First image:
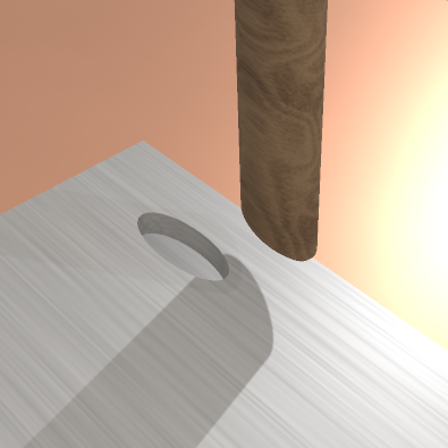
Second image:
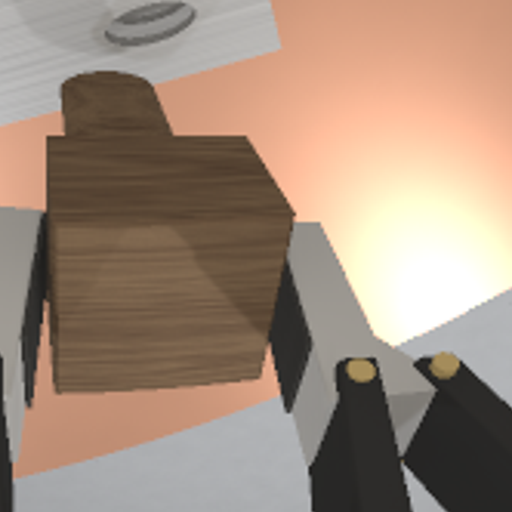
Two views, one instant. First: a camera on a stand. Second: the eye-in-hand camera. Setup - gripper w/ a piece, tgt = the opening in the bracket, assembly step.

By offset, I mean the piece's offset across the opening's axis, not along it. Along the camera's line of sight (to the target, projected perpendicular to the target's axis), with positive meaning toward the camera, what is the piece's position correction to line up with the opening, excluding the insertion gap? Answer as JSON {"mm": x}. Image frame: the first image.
{"mm": -2.4}

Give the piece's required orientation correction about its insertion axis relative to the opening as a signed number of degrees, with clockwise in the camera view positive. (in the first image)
-21°

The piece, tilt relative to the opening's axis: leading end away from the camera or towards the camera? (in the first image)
Towards

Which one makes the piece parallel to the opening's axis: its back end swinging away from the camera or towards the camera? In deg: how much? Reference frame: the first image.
Towards, 5°

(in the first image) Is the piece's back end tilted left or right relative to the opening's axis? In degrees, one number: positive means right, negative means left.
-6
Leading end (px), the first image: (277, 227)
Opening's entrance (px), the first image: (181, 245)
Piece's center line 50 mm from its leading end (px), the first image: (278, 29)
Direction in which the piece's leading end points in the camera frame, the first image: [0.11, 0.77, 0.63]
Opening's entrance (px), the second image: (150, 24)
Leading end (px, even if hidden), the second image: (107, 88)
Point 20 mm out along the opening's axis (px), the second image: (151, 46)
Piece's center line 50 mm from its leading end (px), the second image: (126, 162)
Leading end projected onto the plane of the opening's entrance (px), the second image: (108, 74)
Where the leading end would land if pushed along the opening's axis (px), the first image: (272, 260)
